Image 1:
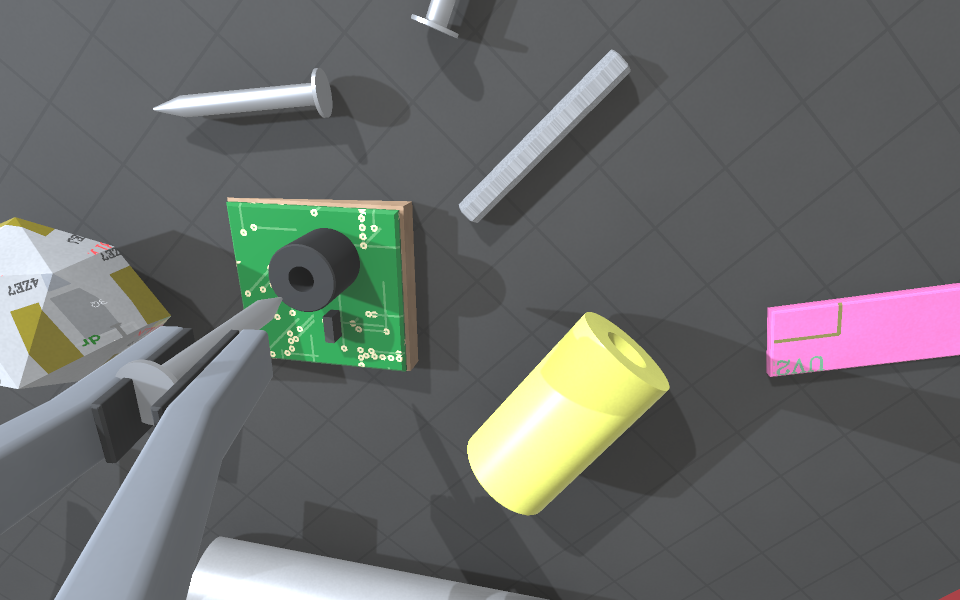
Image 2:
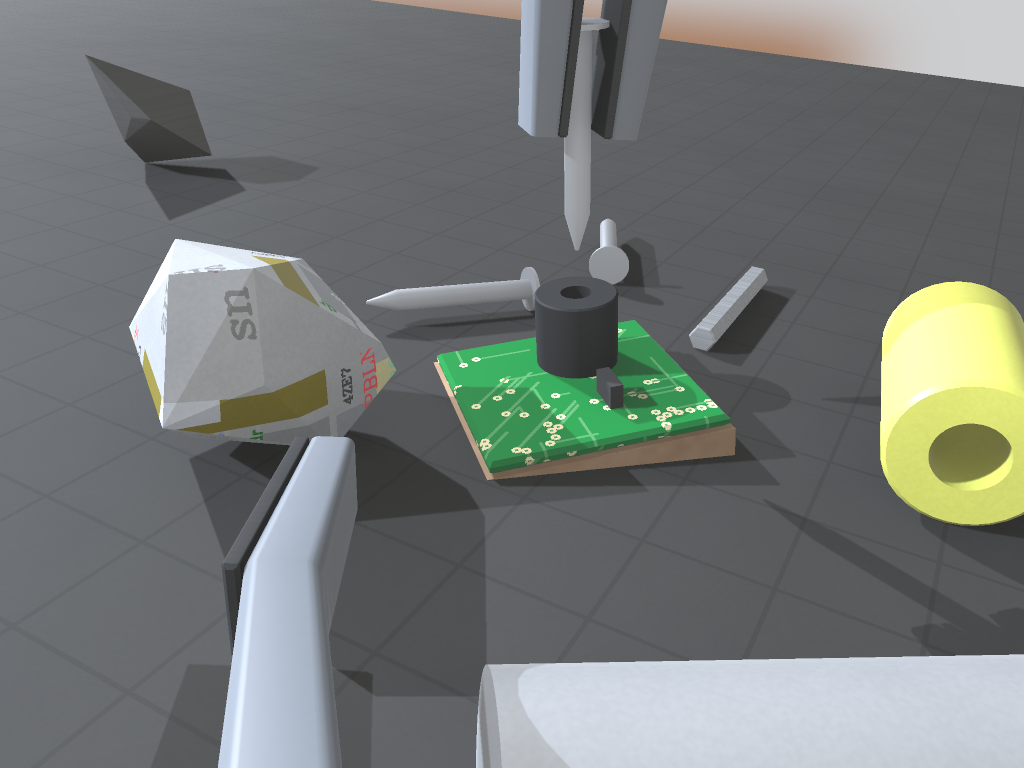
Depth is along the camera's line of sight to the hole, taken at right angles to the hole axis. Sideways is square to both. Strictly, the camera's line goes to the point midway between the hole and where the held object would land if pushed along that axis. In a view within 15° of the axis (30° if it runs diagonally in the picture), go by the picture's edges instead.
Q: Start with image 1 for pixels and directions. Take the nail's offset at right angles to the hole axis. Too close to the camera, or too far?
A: Too far.
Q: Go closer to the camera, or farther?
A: Closer.
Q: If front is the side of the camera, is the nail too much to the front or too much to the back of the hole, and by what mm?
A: Too much to the back, 0.8 mm.
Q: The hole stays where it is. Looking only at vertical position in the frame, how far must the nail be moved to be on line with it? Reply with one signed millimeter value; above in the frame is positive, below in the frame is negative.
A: +1.0 mm
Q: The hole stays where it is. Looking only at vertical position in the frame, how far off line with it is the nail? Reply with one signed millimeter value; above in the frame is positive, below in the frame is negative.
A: -1.0 mm
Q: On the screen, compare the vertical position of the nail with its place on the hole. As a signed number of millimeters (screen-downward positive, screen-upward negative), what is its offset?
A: +1.0 mm
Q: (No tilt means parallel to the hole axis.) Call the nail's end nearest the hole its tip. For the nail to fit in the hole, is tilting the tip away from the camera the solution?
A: No
